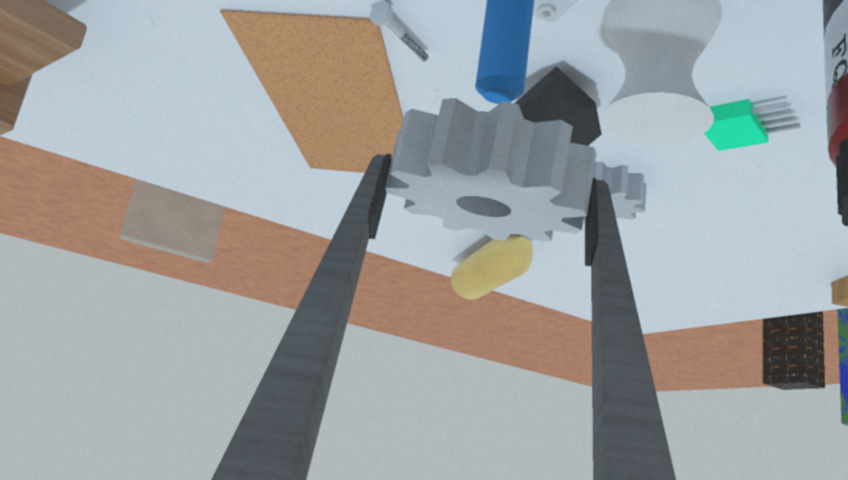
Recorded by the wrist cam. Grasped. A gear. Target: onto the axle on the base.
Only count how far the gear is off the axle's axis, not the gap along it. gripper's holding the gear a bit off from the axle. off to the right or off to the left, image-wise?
to the right

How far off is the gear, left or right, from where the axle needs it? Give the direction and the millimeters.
1 mm right

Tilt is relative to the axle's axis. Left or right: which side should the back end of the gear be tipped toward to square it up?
Right

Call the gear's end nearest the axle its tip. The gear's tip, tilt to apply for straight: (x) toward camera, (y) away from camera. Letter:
y

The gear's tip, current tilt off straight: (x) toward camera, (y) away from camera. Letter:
x
